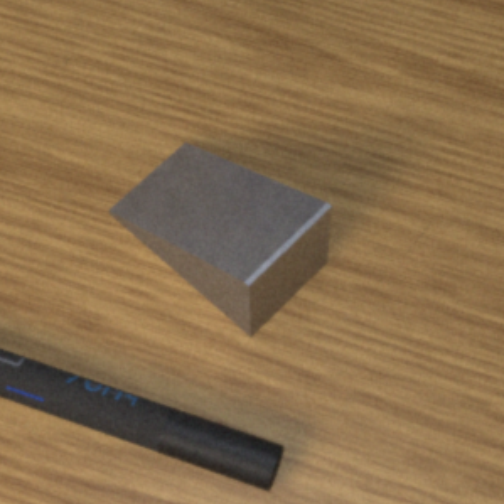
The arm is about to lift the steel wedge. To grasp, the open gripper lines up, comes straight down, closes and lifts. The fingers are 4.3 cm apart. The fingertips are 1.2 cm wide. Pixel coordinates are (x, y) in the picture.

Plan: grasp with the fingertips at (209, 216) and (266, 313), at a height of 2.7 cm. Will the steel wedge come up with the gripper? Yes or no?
No
